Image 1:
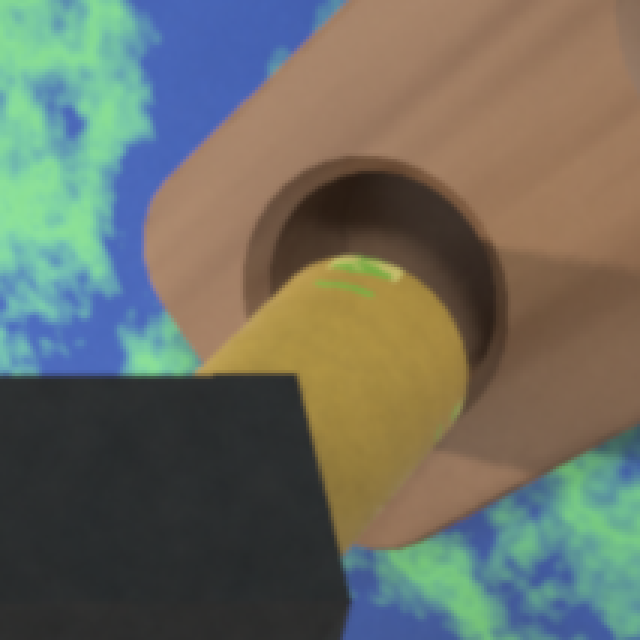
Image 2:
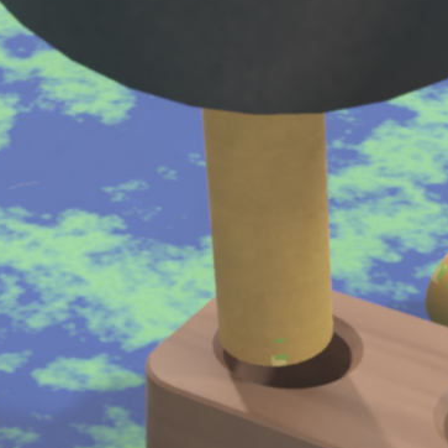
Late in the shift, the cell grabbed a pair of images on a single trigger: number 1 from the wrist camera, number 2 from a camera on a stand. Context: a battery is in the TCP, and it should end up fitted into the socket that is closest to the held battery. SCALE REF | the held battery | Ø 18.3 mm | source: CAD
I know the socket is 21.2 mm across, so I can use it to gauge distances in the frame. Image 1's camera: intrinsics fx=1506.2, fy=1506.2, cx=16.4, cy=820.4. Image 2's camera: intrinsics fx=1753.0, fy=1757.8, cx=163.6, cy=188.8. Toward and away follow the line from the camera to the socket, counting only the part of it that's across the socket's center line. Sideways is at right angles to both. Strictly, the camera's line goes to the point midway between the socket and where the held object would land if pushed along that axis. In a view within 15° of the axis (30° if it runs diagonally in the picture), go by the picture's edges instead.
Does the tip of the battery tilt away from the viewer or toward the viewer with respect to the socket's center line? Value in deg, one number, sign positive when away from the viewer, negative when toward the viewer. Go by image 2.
3
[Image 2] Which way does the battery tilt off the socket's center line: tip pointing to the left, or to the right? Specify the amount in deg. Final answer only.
right, 4 deg
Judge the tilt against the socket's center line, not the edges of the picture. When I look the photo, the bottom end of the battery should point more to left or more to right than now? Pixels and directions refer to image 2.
left
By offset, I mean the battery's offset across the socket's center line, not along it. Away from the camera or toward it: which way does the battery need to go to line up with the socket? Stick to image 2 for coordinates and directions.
away
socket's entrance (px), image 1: (369, 306)
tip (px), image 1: (365, 359)
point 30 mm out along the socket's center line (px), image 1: (183, 456)
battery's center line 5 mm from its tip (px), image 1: (338, 388)
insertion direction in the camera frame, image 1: [0.59, -0.57, 0.57]
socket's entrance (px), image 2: (287, 345)
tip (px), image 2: (275, 333)
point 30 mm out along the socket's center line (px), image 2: (294, 183)
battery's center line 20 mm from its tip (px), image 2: (269, 228)
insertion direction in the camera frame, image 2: [0.00, 0.88, 0.48]
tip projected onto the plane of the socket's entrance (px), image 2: (274, 354)
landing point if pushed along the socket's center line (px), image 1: (386, 341)
